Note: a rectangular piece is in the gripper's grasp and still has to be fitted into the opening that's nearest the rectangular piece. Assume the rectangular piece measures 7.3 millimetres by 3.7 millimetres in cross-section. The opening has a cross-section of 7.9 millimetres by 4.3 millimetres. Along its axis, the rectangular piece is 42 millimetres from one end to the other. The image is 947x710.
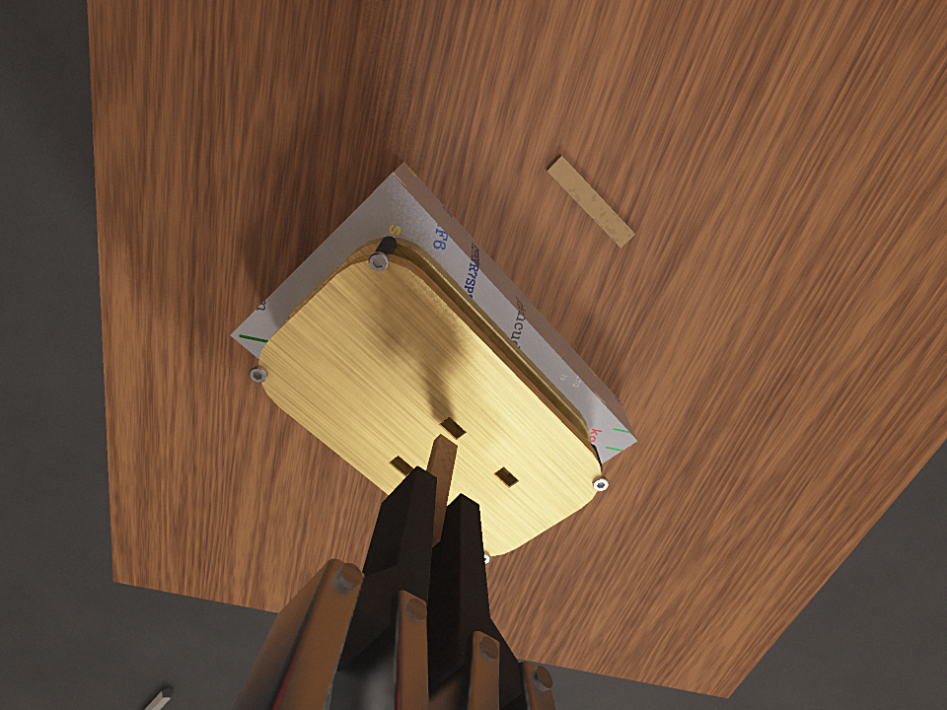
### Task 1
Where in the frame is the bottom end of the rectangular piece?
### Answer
(445, 442)
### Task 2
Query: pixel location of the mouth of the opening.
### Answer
(452, 428)
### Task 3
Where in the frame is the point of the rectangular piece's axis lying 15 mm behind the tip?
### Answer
(439, 472)
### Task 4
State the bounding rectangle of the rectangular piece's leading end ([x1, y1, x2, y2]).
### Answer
[433, 433, 458, 452]
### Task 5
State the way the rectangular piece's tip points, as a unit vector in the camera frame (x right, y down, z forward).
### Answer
[0.09, -0.45, 0.89]
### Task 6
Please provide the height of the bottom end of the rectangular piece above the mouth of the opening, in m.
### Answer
0.0058 m
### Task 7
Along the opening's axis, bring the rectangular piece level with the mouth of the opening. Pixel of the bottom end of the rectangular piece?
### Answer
(446, 432)
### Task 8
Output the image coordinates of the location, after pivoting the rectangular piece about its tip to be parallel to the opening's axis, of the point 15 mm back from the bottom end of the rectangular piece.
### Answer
(443, 472)
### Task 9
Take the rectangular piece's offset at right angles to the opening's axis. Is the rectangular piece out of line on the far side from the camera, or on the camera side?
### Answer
On the far side from the camera, 1.8 mm.
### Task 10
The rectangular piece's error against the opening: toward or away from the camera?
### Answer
Away
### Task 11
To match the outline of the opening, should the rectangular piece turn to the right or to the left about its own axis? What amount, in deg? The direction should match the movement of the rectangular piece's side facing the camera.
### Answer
Right, 9°
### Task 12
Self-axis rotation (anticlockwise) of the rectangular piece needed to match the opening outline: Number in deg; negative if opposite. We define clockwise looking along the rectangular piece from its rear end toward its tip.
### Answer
-9
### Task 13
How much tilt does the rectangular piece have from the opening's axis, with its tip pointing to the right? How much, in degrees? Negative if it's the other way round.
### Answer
4
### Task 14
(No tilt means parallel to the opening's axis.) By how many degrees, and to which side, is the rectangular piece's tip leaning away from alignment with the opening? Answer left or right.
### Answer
4 degrees, right
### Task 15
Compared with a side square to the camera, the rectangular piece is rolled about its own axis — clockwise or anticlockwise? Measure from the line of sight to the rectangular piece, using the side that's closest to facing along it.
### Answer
Clockwise
